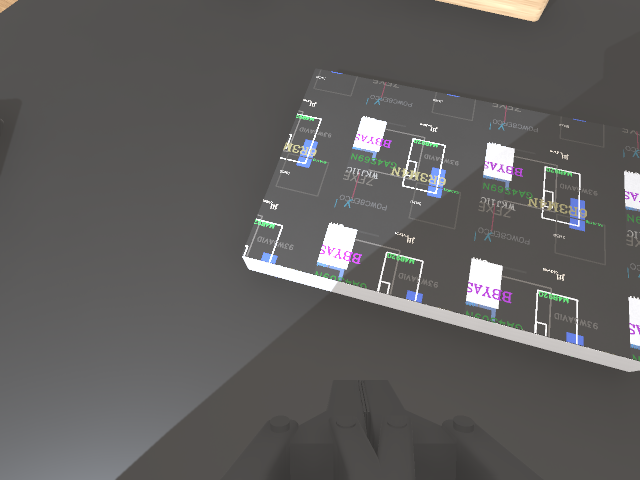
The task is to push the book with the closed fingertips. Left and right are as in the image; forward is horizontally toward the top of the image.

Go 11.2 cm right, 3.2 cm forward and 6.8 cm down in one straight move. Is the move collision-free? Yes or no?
No
